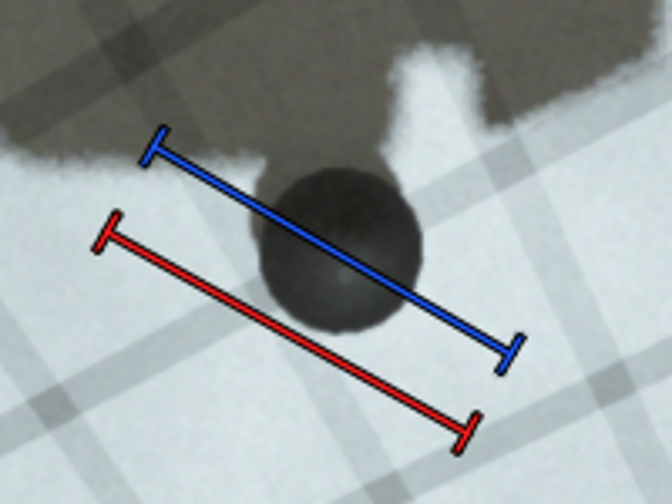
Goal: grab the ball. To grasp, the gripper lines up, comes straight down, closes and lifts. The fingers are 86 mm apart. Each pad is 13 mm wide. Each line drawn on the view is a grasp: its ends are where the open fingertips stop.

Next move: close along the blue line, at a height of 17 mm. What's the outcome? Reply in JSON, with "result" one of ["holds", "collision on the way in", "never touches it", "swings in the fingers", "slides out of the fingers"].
{"result": "holds"}
